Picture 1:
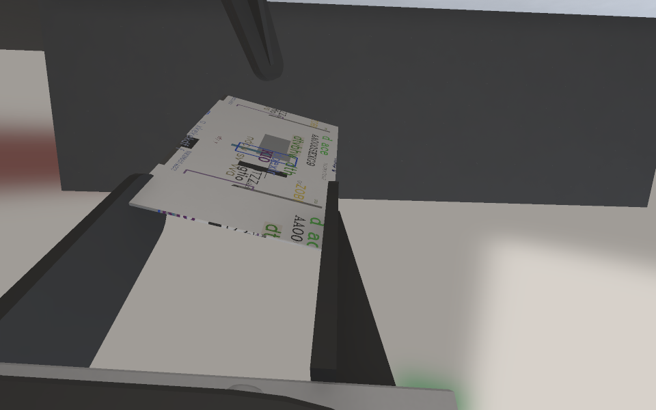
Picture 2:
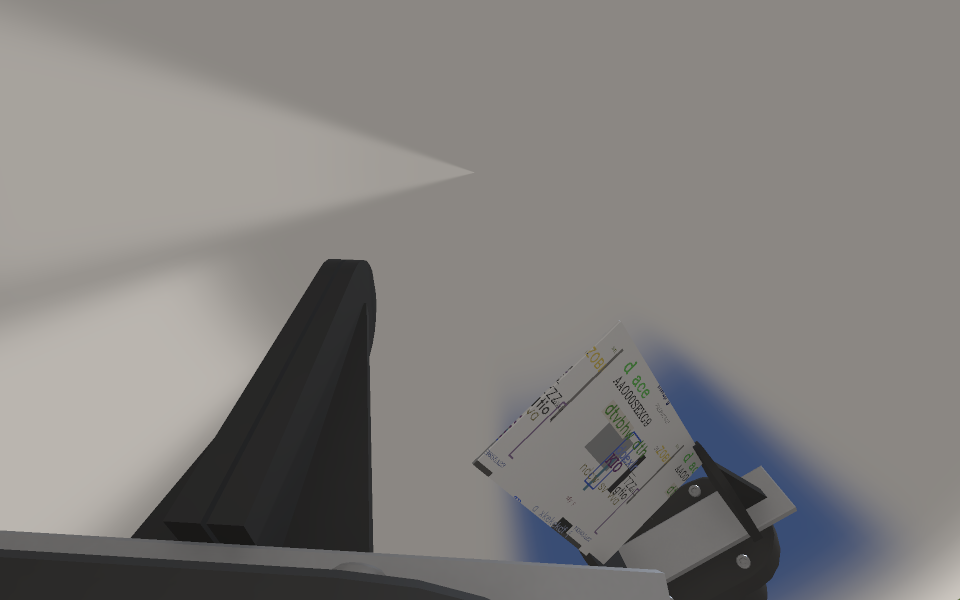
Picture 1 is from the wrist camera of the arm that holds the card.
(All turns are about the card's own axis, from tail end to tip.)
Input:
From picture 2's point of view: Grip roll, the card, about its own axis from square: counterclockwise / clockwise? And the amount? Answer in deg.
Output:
15° counterclockwise

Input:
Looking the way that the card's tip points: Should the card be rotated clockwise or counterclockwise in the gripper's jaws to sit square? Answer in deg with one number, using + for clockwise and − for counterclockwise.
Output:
-15
